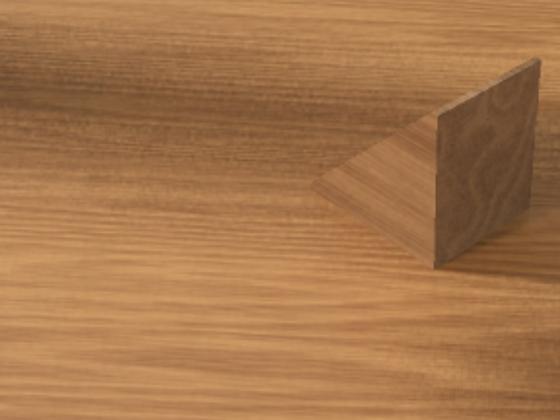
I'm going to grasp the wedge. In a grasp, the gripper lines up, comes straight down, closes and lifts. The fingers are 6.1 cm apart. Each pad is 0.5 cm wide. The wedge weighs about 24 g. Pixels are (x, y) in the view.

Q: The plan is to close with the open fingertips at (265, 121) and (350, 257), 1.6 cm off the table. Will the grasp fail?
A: Yes
